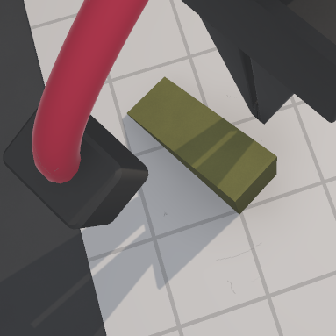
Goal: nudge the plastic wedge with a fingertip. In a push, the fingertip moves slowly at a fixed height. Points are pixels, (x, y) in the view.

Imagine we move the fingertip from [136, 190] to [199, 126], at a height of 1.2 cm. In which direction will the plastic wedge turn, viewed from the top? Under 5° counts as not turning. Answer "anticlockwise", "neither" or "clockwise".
clockwise
